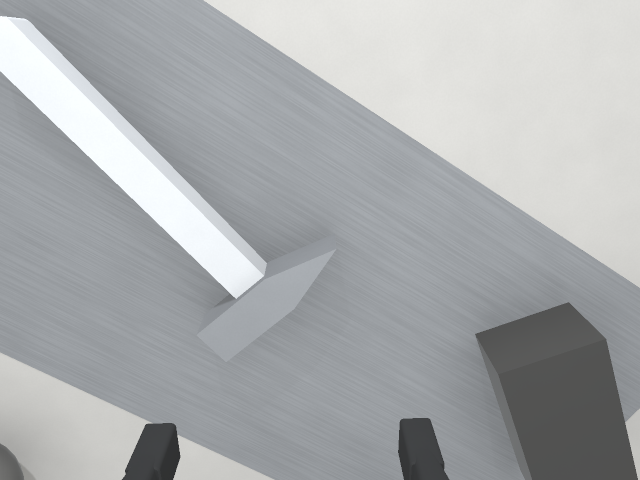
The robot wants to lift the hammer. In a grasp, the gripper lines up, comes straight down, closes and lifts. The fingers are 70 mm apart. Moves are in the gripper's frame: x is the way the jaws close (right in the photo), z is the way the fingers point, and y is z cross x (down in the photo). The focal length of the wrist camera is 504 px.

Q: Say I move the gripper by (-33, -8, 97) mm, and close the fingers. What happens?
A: A finger hits the hammer on the way in.
